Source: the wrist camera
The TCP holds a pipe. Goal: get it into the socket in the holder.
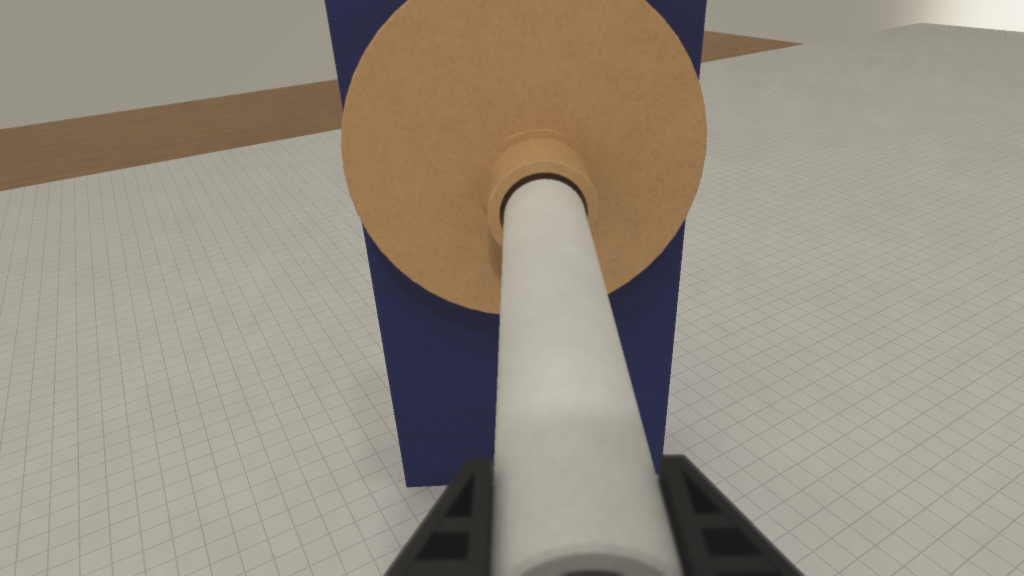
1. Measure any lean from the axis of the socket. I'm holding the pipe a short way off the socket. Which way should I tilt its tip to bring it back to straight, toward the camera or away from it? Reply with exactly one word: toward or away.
toward
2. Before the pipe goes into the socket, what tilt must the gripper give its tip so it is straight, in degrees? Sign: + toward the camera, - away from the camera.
+2°
